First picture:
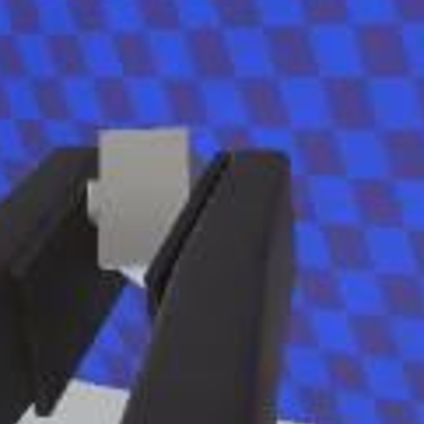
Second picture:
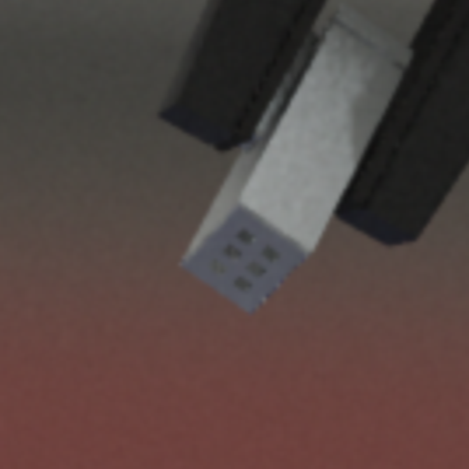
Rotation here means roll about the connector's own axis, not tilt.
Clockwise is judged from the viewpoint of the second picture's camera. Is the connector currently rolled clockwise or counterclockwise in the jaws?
Clockwise
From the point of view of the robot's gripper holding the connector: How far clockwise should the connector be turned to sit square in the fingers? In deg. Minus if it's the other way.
4.2
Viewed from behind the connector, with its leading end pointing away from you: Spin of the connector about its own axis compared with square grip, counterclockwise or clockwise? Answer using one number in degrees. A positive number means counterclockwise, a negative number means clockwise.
4.2
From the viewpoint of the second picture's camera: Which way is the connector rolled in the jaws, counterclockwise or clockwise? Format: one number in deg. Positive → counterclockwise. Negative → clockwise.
-4.2
